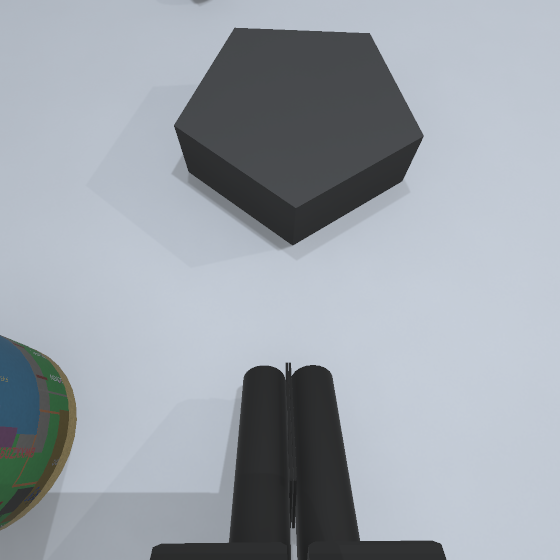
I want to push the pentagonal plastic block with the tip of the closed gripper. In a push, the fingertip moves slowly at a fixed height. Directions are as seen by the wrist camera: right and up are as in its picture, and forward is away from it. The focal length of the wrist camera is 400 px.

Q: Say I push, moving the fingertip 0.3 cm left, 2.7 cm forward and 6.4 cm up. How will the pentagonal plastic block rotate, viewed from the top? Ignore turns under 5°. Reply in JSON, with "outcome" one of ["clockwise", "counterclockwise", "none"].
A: {"outcome": "none"}
